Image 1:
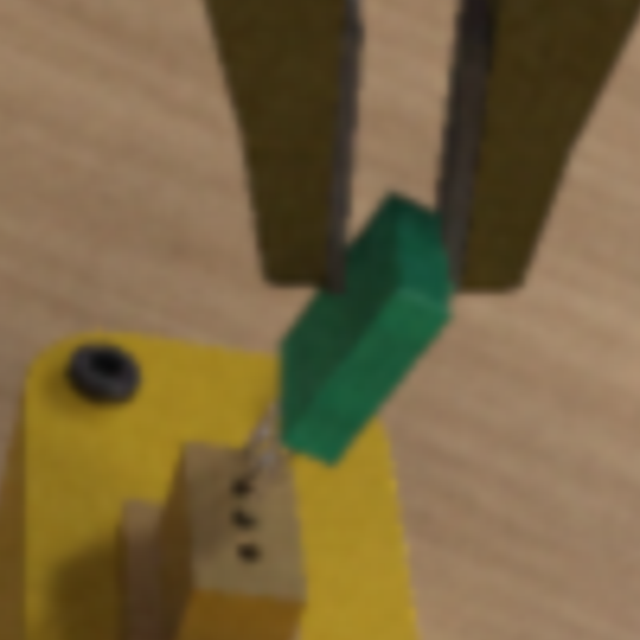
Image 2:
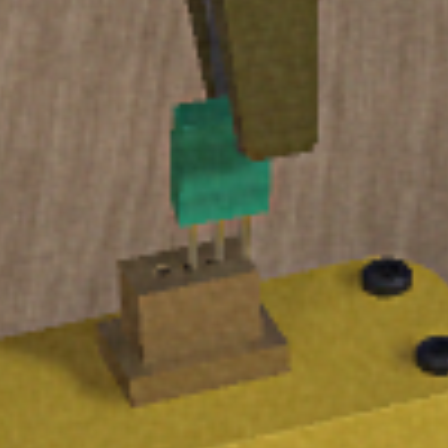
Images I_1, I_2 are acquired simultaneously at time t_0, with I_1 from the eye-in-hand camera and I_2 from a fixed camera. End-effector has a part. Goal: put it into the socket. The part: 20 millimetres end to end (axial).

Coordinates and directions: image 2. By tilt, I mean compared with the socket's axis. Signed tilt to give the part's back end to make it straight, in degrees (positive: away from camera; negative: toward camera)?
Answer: +14°

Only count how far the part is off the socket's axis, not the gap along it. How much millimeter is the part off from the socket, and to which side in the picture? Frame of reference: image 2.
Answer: 3 mm to the right

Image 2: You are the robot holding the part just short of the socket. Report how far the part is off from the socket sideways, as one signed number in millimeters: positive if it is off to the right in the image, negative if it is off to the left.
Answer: +3 mm

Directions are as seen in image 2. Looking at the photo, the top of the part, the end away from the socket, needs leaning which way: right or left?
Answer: left

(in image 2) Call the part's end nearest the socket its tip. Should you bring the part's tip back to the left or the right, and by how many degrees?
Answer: The right, 3°
